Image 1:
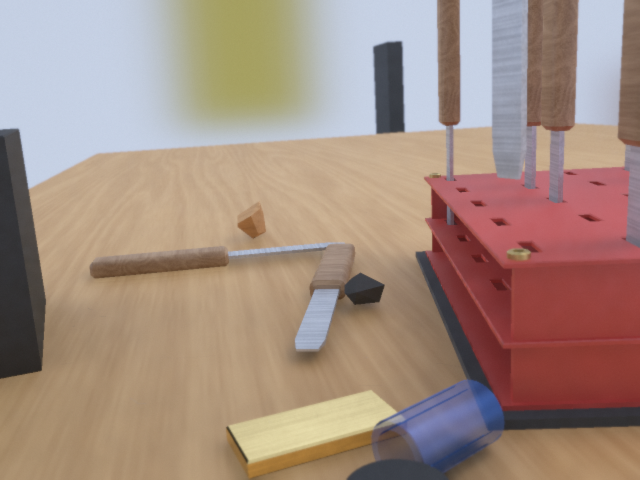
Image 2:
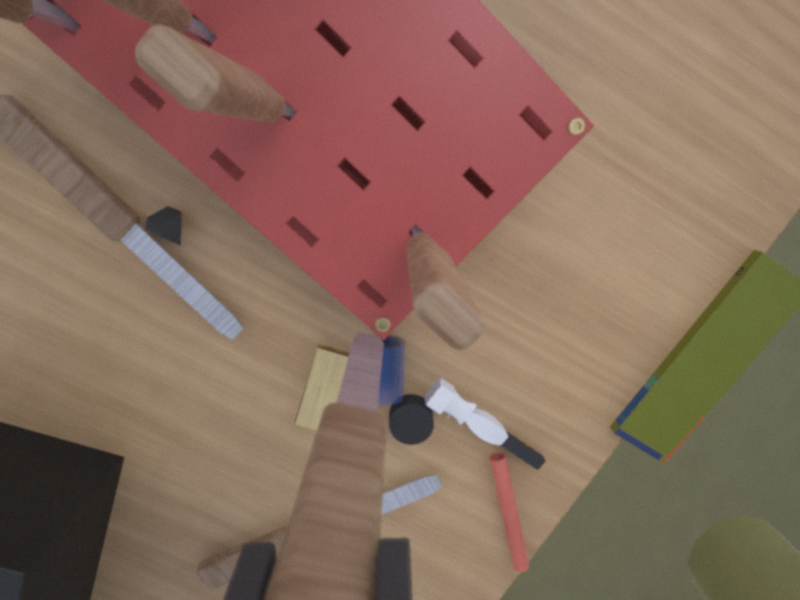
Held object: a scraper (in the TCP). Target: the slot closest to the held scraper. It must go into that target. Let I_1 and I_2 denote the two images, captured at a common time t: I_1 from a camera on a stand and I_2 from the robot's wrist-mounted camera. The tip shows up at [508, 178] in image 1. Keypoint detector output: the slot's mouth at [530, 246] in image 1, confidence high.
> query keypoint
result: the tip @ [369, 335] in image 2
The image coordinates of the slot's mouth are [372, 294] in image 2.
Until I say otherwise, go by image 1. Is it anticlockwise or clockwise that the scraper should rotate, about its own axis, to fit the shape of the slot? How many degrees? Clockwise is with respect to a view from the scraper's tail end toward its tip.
Clockwise, 28.5°

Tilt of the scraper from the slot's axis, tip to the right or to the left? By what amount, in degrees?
Right, 0.3°

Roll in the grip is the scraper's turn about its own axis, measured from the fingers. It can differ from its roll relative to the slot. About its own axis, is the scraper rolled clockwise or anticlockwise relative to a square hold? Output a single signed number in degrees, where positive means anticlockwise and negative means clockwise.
-16.4

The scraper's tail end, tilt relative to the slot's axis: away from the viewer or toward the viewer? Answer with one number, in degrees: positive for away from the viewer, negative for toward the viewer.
1.5

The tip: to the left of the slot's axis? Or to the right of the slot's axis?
Left

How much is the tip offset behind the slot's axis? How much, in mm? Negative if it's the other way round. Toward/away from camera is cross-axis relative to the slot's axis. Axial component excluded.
-9.0

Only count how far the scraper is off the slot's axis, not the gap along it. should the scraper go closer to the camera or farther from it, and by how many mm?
farther from the camera, 9.0 mm
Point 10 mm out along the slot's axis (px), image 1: [530, 214]
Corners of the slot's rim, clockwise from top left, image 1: [516, 241], [531, 241], [544, 251], [529, 252]
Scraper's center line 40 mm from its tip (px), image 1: [509, 33]
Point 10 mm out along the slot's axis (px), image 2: [371, 300]
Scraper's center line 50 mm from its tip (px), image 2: [360, 387]
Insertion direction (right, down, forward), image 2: [-0.01, -0.27, 0.96]
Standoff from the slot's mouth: 22.3 mm
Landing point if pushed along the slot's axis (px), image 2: [371, 318]
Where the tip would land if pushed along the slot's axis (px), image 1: [508, 253]

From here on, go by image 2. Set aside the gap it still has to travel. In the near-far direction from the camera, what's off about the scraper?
It's too far from the camera.

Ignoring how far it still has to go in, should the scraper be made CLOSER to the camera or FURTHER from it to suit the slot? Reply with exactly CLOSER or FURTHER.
CLOSER
